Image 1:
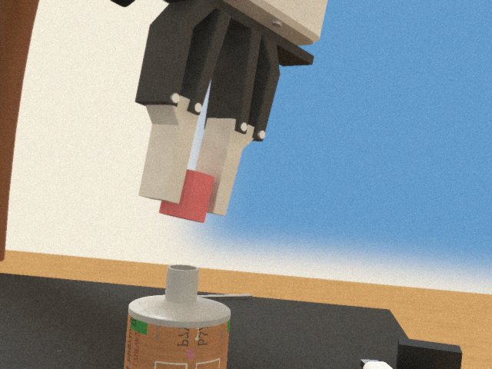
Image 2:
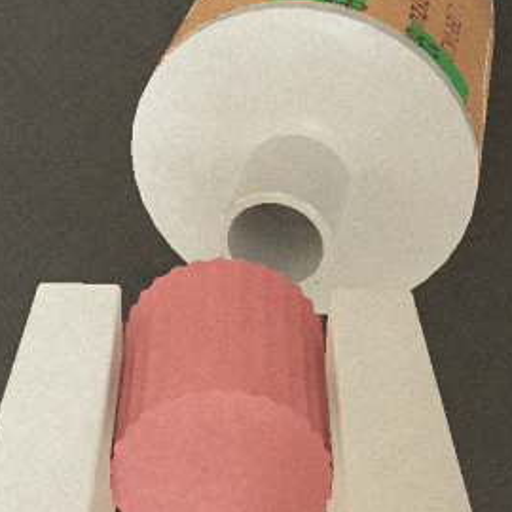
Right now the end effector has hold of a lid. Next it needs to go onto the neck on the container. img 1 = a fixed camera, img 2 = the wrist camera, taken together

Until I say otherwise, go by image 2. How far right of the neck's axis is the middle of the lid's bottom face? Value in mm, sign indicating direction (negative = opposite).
-2.3
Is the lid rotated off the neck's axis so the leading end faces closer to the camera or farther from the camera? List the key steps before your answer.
If it were straight, the lid would be seen about 39° from end-on
It's seen about 37° from end-on
Its back end leans 39 - 37 = 2° closer to the camera, so its leading end points farther from the camera
Answer: Farther
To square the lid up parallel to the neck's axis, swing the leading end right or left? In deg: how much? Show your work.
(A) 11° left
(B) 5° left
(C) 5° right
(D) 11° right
Leading end at (223, 340)
20 mm back along its center line: (221, 451)
If it were straight, that would be at (185, 449)
The difference has a component of 35.2 px right
At about 9.12 px/mm, that's 35.2 / 9.12 = 3.9 mm
Its back end leans asin(3.9 / 20) = 11° that way, so its leading end points left
Answer: D
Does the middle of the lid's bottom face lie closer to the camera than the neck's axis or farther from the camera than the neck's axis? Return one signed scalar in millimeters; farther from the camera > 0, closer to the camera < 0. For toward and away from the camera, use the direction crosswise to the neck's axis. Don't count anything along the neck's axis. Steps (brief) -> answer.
Image 2: leading end at (223, 340), neck at (275, 245)
Image 1: leading end at (181, 217), neck at (183, 267)
Let g be the gap along the axis, d the offset away from image 2's camera, and s the offset to the right in image 2
s ≈ -2.3 mm
In image 2 it looks 13.0 mm out along the axis: 0.57 g + 0.82 d + 0.01 s = 13.0
In image 1 it looks 25.4 mm out along the axis: 0.98 g - 0.17 d + 0.08 s = 25.4
Solving: g = 25.8 mm, d = -2.0 mm
Answer: -2.0
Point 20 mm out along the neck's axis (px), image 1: (186, 229)
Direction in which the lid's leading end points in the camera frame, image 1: [-0.21, 0.97, -0.10]
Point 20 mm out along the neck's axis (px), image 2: (246, 330)
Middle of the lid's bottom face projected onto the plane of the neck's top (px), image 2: (263, 228)
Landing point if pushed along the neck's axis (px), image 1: (177, 266)
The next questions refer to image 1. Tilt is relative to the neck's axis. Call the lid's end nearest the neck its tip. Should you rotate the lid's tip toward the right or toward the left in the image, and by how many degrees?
Toward the right, 9°
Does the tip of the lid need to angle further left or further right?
Further right
